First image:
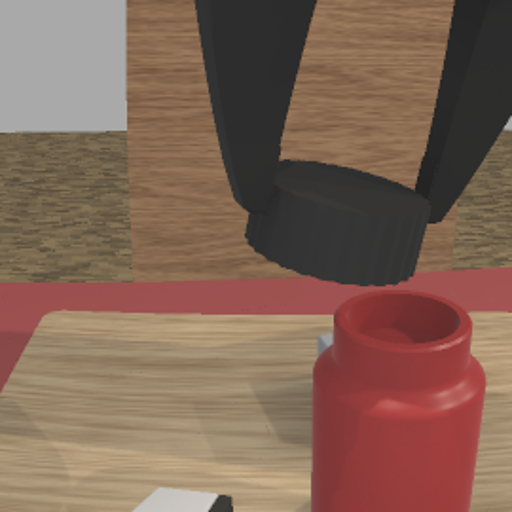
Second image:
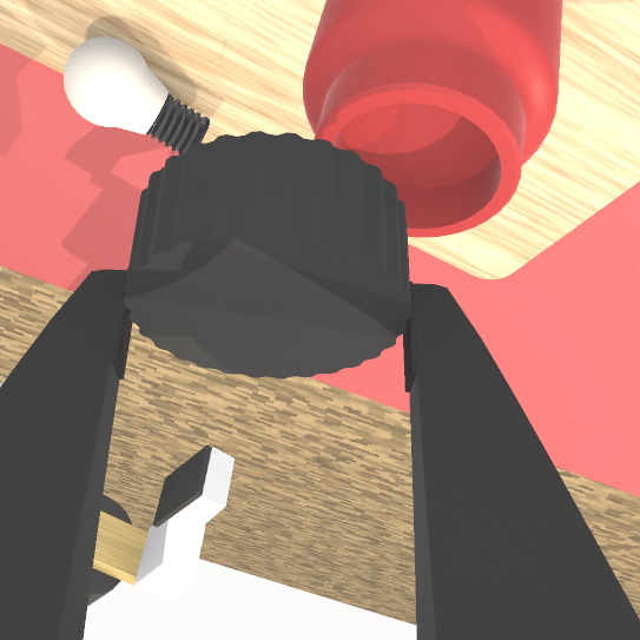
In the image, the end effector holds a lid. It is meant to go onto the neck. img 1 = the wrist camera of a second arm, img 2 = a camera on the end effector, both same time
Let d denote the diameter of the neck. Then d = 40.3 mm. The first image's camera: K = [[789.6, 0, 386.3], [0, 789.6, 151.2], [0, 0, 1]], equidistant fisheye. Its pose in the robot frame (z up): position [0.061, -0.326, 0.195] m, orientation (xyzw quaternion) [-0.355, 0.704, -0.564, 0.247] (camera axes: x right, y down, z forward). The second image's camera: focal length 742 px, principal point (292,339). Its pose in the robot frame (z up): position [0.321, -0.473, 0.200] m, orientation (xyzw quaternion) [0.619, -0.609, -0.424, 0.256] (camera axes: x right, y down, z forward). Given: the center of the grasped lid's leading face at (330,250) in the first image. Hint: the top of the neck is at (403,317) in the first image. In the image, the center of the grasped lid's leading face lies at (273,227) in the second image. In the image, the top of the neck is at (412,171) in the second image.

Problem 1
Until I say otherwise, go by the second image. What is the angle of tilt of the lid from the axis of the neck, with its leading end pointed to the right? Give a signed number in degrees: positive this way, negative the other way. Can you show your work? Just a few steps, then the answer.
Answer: Leading end at (273,227)
10 mm back along its center line: (270,274)
If it were straight, that would be at (259,271)
The difference has a component of 10.8 px to the right
At about 5.88 px/mm, that's 10.8 / 5.88 = 1.8 mm
Its tail end leans asin(1.8 / 10) = 10° that way, so its leading end points to the left
=> -10
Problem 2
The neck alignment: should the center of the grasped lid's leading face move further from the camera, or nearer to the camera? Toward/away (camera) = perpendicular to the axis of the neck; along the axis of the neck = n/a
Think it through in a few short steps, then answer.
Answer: The second image: leading end at (273,227), neck at (412,171)
The first image: leading end at (330,250), neck at (403,317)
Let g be the gap along the axis, d the offset away from the second image's camera, and s the offset to the right in the second image
s ≈ -22.7 mm
In the second image it looks 13.0 mm out along the axis: 0.71 g + 0.7 d + 0.08 s = 13.0
In the first image it looks 16.3 mm out along the axis: 0.9 g - 0.38 d + 0.22 s = 16.3
Solving: g = 22.8 mm, d = -2.0 mm
=> further
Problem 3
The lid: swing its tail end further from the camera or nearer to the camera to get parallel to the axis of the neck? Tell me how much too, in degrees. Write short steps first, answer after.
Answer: If it were straight, the lid would be seen about 51° from end-on
It's seen about 53° from end-on
Its tail end leans 53 - 51 = 2° further from the camera, so its leading end points nearer to the camera
=> 2° nearer
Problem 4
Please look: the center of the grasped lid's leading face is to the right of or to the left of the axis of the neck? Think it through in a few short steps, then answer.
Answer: Leading end at (273,227), neck at (412,171)
Gap along the axis ≈ 22.8 mm
Pushed straight on, it lands at (299,137)
Its miss has a component of 117.9 px to the left
Scale that way ≈ 5.19 px/mm
Offset = 117.9 / 5.19 = 22.7 mm
=> left
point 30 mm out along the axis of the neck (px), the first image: (409,219)
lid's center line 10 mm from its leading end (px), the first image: (338,216)
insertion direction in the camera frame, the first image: [-0.05, 0.97, 0.24]
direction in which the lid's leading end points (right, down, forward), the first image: [-0.23, 0.96, 0.18]
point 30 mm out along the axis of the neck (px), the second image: (390,296)
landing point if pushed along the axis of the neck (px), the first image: (328,326)
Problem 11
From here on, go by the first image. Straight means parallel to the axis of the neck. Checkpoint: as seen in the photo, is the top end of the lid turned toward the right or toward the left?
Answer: right
